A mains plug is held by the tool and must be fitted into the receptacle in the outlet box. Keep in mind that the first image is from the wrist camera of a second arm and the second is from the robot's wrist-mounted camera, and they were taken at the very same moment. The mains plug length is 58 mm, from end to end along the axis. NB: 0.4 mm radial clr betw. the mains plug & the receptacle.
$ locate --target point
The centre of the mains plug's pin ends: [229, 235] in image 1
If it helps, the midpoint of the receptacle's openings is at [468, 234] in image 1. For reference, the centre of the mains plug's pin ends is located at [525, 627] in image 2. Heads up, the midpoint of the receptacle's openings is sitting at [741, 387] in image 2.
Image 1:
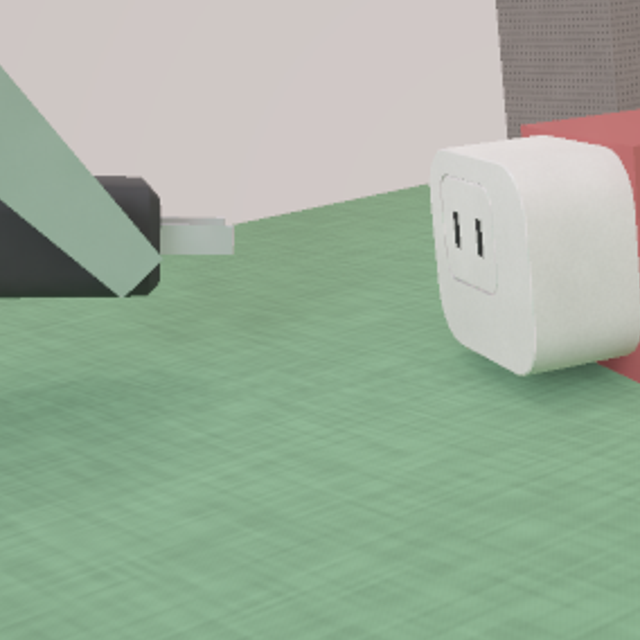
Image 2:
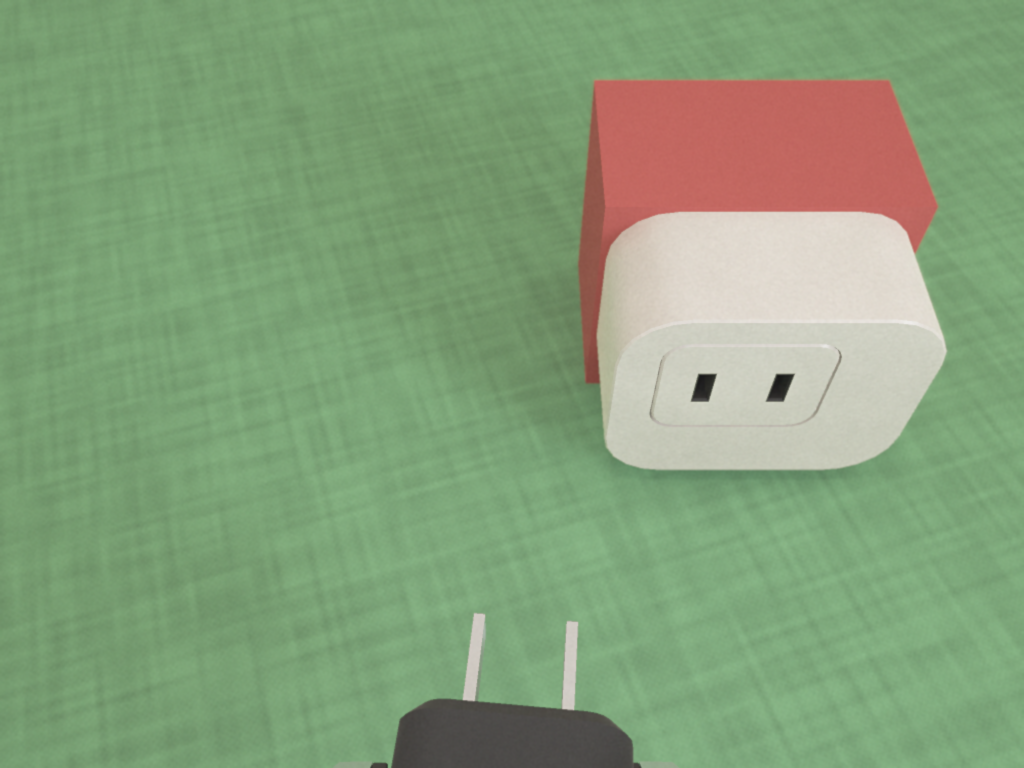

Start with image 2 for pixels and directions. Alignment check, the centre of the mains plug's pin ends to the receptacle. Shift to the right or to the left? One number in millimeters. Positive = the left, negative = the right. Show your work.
Tip at [525, 627], receptacle at [741, 387]
Gap along the axis ≈ 42.0 mm
Pushed straight in, it lands at [522, 384]
Its miss has a component of 217.9 px to the left
Scale that way ≈ 6.09 px/mm
Offset = 217.9 / 6.09 = 35.8 mm
Answer: -35.8
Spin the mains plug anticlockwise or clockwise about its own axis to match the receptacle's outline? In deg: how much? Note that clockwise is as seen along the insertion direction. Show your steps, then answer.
Across its tip, its midline runs from [474, 623] to [576, 631]
Matched to the receptacle, that would run from [474, 623] to [576, 631]
So it's rolled about 0°
Answer: 0°
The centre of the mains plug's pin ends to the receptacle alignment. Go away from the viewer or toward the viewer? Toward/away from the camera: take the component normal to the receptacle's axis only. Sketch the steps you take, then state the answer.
Image 2: tip at [525, 627], receptacle at [741, 387]
Image 1: tip at [229, 235], receptacle at [468, 234]
Let g be the gap along the axis, d the offset away from image 2's camera, and s the offset to the right in image 2
s ≈ -35.8 mm
In image 2 it looks 27.8 mm out along the axis: 0.82 g + 0.57 d + 0.08 s = 27.8
In image 1 it looks -8.0 mm across the axis (down is positive): 1.0 d + 0.03 s = -8.0
Solving: g = 42.2 mm, d = -6.9 mm
Answer: away
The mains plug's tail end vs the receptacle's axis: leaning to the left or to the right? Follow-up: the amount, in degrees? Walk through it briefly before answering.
Tip at [525, 627]
10 mm back along its center line: [519, 694]
If it were straight, that would be at [526, 699]
The difference has a component of 5.0 px to the left
At about 7.48 px/mm, that's 5.0 / 7.48 = 0.7 mm
Its tail end leans asin(0.7 / 10) = 4° that way, so its tip points to the right
Answer: left, 4°
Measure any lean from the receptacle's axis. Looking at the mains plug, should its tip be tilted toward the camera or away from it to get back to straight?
toward
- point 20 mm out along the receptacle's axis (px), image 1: [377, 248]
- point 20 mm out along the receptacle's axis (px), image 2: [760, 493]
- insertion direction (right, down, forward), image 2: [0.00, -0.81, 0.59]
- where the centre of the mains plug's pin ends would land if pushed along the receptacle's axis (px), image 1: [409, 208]
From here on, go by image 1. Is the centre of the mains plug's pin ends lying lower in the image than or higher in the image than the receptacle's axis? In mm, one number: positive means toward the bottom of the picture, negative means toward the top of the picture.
-7.6
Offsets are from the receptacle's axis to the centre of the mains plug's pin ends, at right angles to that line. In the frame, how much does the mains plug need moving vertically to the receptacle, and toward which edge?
7.6 mm, toward the bottom edge
